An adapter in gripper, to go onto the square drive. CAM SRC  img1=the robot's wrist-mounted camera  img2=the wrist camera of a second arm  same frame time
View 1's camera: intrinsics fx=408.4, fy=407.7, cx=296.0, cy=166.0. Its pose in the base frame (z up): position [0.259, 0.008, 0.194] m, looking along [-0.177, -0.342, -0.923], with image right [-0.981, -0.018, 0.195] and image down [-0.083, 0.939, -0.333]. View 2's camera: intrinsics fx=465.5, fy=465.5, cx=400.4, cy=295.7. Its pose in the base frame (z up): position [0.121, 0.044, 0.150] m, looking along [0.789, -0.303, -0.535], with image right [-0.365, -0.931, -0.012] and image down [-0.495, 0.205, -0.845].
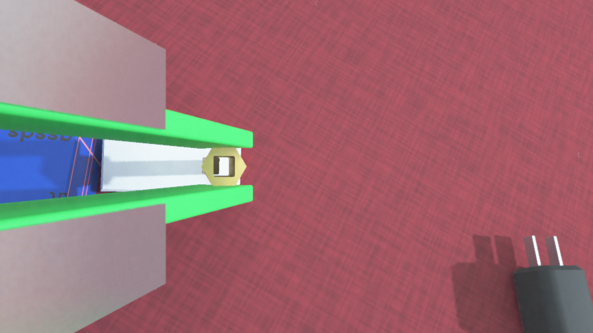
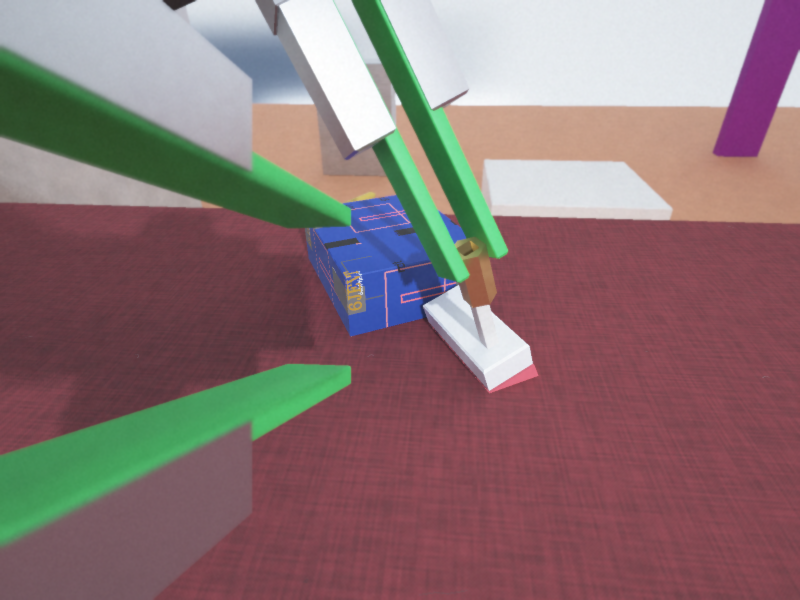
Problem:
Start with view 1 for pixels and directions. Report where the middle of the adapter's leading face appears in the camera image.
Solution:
(219, 166)
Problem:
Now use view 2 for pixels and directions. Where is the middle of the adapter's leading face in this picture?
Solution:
(480, 296)
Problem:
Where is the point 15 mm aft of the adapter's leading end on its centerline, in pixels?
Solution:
(473, 269)
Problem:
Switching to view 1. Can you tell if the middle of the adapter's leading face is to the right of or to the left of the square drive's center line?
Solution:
right
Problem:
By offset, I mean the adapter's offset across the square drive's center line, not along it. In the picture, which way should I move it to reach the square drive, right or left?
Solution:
left
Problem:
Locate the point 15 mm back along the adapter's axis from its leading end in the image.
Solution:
(222, 166)
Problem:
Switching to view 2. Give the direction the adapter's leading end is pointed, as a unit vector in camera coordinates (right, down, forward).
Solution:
[0.29, 0.70, 0.65]
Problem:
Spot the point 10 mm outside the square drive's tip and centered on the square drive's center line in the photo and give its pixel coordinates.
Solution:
(471, 275)
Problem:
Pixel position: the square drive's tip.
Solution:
(476, 293)
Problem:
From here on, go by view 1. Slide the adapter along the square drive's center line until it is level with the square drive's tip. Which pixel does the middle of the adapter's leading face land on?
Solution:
(219, 166)
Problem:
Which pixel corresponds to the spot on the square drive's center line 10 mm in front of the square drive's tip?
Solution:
(210, 165)
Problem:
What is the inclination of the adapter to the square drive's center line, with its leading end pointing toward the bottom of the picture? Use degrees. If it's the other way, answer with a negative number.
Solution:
-1
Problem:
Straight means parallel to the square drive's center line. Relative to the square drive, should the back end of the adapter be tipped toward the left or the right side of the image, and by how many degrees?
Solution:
Toward the left side, 3 degrees
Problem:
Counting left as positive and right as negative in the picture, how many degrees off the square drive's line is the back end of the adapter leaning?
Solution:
-3°
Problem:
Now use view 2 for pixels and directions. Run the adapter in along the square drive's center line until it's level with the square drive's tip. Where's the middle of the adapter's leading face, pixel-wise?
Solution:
(480, 297)
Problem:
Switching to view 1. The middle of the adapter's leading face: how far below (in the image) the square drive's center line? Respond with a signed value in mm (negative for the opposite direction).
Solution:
0.3
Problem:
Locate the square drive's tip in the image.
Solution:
(210, 165)
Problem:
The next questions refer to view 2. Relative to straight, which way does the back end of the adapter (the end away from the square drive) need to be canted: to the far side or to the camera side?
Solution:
Far side
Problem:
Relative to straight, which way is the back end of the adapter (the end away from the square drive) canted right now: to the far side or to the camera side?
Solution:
Camera side
